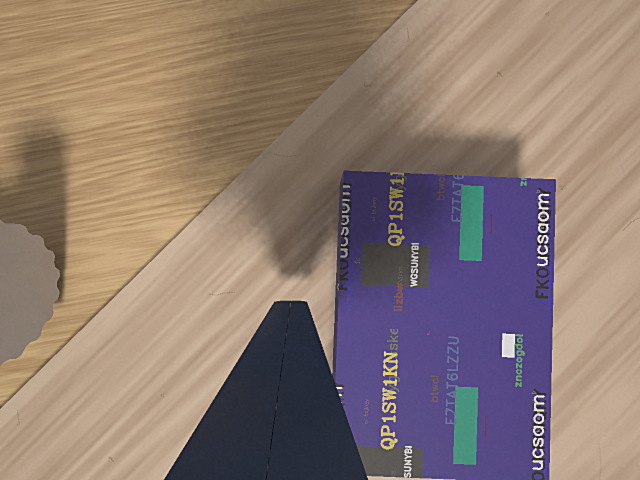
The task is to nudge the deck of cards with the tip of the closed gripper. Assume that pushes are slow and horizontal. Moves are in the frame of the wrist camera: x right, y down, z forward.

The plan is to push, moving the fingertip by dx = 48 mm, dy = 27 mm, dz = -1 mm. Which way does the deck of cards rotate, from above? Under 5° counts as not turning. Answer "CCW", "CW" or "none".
CCW

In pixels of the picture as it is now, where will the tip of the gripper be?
(428, 382)

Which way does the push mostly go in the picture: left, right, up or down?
right

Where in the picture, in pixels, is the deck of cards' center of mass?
(433, 318)

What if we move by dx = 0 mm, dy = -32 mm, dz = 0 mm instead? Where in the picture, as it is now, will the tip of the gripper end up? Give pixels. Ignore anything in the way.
(291, 216)
